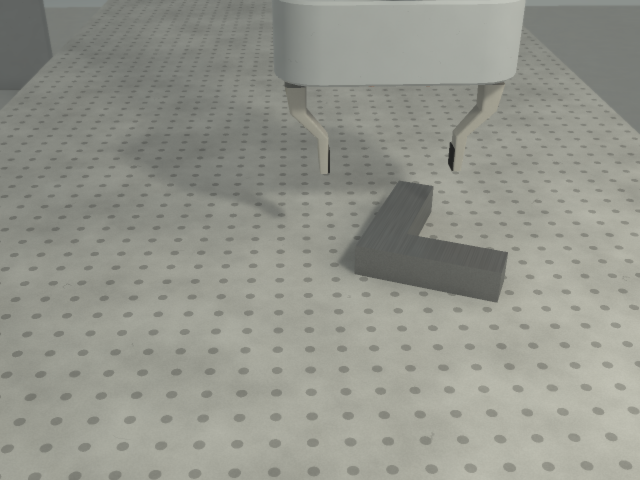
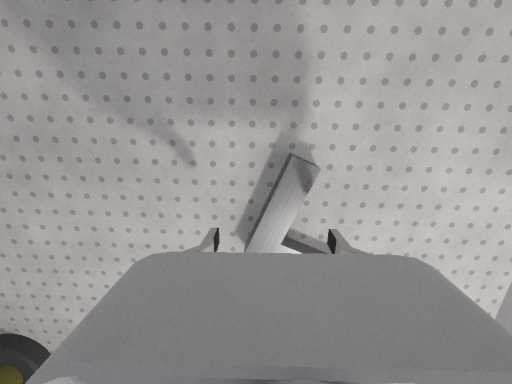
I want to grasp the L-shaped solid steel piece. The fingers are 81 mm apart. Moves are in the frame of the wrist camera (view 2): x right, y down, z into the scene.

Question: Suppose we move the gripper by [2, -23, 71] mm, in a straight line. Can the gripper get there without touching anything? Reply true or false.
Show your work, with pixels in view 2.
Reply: Path of the gripper's tip: [273, 235] to [269, 201]
Height above the table: 56 mm to -19 mm
After 57 mm, a finger hits the table at [312, 202].
Answer: false

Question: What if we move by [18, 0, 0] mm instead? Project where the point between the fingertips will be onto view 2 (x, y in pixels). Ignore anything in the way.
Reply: [297, 235]

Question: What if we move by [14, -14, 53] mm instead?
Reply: [283, 211]
